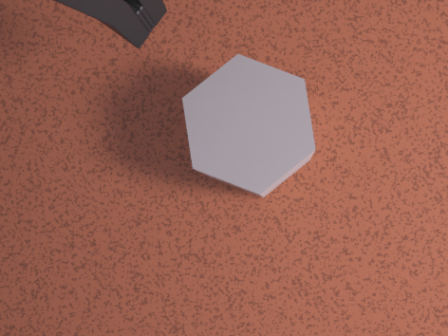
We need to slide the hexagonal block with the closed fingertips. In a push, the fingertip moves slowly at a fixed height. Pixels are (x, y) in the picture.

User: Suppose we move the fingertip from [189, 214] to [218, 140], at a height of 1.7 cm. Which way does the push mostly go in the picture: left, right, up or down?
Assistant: up

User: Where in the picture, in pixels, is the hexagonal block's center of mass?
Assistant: [251, 132]

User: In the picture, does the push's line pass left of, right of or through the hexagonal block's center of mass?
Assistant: Left of it

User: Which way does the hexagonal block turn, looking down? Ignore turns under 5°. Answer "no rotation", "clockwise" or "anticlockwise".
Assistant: clockwise
